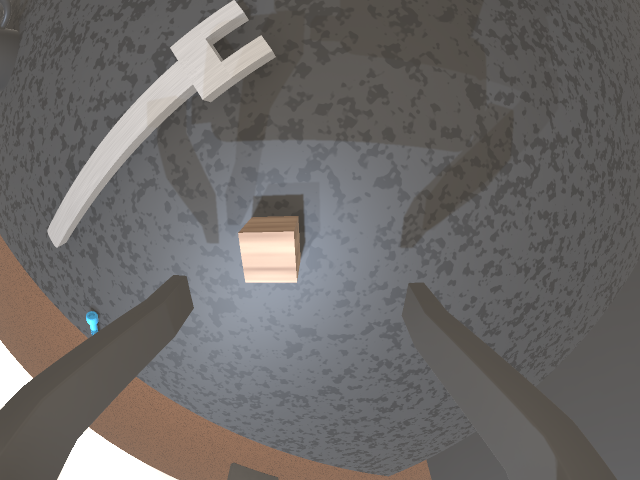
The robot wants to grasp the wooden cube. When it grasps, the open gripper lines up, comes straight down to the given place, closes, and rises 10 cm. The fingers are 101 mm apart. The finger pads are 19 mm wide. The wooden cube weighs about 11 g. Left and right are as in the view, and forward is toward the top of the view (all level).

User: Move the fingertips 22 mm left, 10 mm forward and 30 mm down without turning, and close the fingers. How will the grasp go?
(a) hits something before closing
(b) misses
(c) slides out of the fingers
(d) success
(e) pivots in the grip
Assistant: d

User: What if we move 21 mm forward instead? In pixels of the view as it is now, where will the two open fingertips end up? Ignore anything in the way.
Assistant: (181, 252) and (411, 258)
